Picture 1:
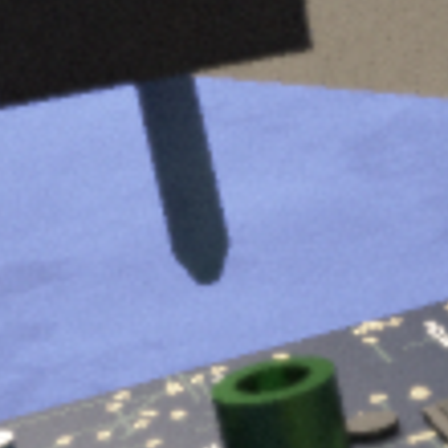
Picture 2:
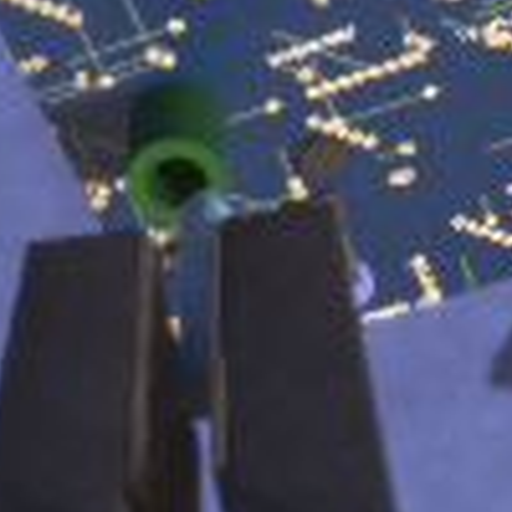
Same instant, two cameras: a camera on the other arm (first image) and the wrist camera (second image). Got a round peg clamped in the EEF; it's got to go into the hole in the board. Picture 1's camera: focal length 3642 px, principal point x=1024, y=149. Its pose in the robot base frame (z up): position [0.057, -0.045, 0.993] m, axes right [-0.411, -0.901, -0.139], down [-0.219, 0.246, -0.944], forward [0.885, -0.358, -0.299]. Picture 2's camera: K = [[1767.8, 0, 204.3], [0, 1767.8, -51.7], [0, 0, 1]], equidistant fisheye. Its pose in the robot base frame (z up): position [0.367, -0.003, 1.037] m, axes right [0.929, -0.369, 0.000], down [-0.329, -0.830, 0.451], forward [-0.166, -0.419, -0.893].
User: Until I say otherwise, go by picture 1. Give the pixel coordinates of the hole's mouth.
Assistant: x=272, y=379
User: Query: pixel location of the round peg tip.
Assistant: x=208, y=281
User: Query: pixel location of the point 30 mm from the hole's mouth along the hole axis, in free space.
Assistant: x=193, y=13
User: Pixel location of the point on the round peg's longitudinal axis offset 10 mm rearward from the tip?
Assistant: x=182, y=161
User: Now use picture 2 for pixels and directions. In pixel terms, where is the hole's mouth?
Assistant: x=176, y=183
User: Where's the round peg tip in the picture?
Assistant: x=204, y=197
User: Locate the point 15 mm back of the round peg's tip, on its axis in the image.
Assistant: x=204, y=301
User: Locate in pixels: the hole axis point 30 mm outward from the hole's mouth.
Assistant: x=171, y=392
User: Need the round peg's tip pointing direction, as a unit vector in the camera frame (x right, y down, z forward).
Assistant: [0.00, -0.45, 0.89]
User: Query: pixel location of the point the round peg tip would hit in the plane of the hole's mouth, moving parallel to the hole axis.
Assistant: x=204, y=149
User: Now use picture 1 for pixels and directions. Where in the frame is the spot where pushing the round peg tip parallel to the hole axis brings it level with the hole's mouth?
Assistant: x=229, y=374
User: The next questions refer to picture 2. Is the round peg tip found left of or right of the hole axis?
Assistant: Right
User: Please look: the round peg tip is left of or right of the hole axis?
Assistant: Right
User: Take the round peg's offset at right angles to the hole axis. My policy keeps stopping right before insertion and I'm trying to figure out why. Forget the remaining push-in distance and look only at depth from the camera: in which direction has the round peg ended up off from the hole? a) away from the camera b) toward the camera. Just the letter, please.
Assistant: b
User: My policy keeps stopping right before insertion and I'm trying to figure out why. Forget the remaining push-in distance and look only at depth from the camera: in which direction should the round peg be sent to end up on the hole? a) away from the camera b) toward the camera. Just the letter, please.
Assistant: a
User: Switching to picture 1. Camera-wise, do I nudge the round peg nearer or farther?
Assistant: nearer
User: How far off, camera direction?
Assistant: 3 mm too far from the camera.
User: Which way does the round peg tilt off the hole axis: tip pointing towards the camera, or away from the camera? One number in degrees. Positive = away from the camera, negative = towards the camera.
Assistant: 0
